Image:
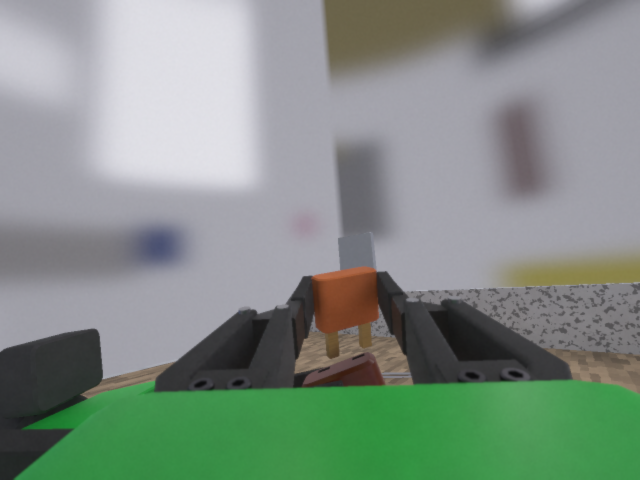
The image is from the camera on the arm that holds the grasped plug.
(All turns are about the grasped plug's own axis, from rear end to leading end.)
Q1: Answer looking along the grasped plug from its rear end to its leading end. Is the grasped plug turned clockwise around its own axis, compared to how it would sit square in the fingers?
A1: no
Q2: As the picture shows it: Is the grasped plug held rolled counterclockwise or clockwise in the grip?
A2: counterclockwise
